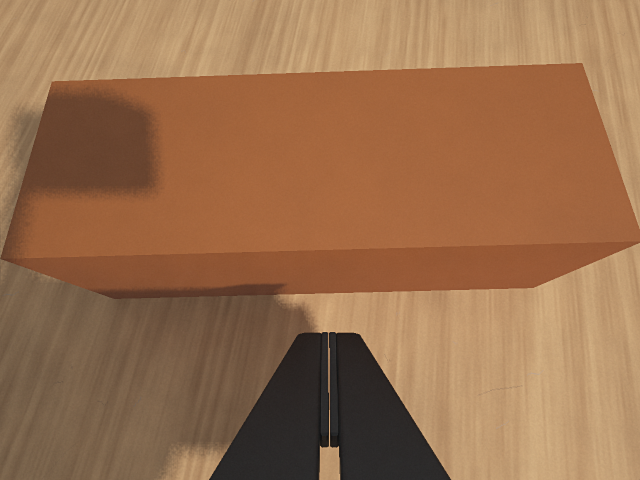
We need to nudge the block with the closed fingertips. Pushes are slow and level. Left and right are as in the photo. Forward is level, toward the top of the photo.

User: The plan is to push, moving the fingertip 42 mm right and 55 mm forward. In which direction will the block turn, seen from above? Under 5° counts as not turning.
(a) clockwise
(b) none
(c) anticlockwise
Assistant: c

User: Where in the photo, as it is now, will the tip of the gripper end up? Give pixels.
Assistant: (458, 158)

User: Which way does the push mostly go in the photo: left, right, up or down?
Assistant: up

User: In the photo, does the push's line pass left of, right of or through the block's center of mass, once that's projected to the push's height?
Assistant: Right of it

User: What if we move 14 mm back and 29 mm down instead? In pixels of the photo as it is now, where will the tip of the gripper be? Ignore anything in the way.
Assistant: (329, 390)

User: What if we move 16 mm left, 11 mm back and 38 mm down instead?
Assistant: (282, 380)

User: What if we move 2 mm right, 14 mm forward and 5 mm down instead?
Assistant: (336, 290)

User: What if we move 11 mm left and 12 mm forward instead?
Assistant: (288, 294)
